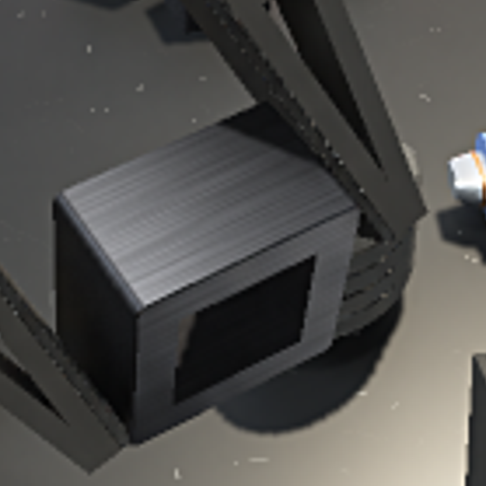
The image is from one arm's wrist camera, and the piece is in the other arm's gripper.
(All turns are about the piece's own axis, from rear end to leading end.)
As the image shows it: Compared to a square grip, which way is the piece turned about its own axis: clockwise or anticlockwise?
clockwise
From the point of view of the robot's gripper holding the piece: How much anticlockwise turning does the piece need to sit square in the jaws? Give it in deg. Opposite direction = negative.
-21
